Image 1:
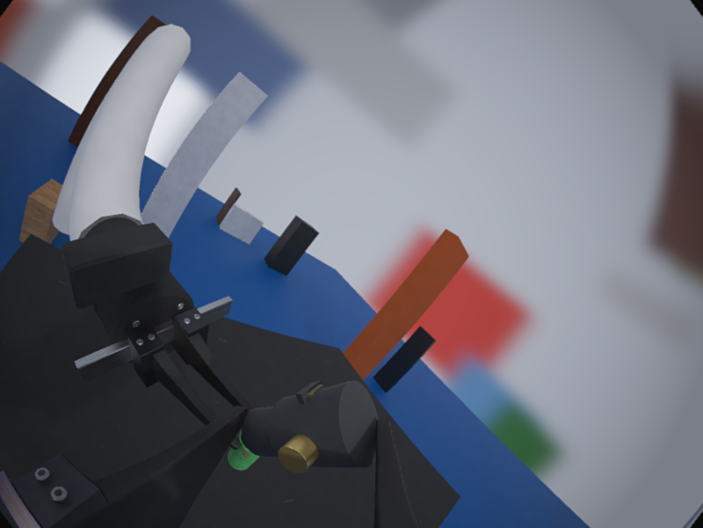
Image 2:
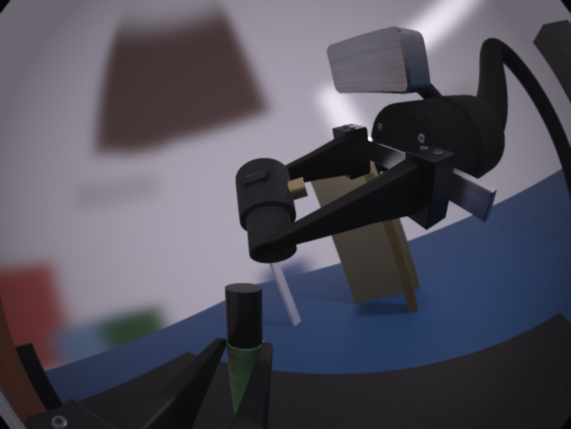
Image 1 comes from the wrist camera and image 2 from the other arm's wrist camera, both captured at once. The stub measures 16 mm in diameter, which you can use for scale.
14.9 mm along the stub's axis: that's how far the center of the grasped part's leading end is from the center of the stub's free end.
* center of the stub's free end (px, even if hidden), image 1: [266, 423]
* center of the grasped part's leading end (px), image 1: [260, 432]
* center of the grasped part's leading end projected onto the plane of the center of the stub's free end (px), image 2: [273, 287]
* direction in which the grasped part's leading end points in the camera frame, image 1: [-0.88, 0.36, 0.29]
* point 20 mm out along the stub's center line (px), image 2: [243, 240]
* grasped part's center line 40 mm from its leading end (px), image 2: [263, 185]
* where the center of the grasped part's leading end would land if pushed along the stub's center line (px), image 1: [252, 442]
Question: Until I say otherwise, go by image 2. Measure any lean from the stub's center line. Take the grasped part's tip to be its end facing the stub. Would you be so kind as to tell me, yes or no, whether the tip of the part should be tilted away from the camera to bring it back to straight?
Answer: Yes
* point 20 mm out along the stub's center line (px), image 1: [278, 407]
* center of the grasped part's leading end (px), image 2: [273, 253]
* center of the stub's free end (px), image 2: [243, 287]
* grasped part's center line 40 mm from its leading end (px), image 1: [349, 425]
